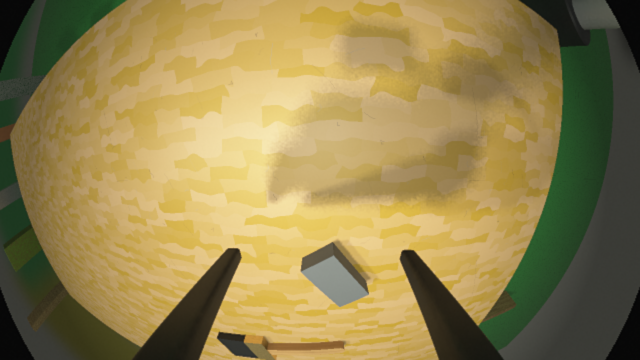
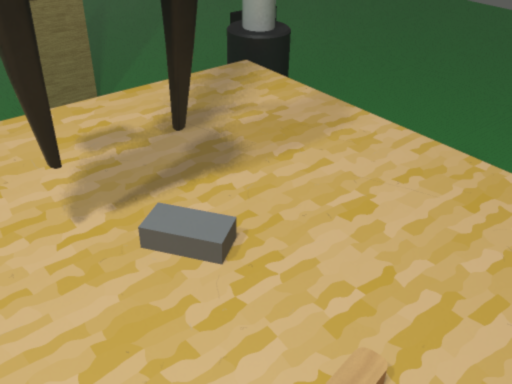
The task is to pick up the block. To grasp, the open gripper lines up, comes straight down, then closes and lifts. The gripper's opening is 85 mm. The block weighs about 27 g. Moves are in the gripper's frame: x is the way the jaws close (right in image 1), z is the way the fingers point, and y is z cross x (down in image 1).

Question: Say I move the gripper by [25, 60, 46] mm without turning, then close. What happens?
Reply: It's held firmly, and lifts cleanly.

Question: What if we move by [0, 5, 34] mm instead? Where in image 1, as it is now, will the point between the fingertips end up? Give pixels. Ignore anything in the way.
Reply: [320, 230]

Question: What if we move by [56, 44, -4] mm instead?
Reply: [406, 307]
